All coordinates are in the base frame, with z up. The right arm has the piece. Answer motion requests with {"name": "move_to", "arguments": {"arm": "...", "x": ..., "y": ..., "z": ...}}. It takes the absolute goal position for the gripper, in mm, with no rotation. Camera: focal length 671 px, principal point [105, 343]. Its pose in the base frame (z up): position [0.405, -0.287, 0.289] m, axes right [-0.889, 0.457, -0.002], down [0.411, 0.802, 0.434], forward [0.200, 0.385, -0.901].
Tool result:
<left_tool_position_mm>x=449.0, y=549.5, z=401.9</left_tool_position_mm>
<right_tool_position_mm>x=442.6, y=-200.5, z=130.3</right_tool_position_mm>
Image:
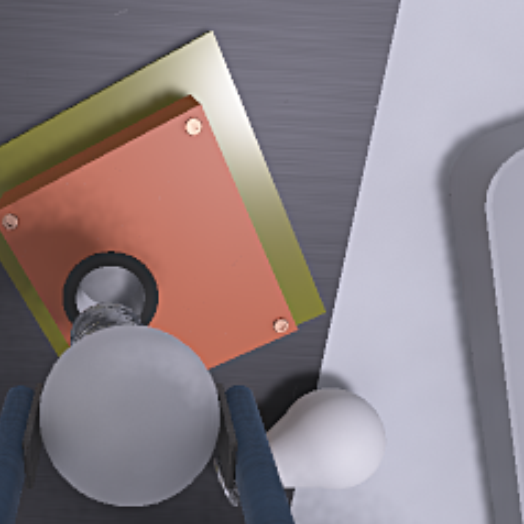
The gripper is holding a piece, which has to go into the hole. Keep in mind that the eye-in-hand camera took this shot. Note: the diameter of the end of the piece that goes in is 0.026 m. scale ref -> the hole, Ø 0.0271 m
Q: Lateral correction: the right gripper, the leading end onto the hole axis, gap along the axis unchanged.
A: {"name": "move_to", "arguments": {"arm": "right", "x": 442.4, "y": -197.9, "z": 130.3}}
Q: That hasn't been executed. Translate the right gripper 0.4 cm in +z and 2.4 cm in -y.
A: {"name": "move_to", "arguments": {"arm": "right", "x": 442.6, "y": -224.5, "z": 134.3}}
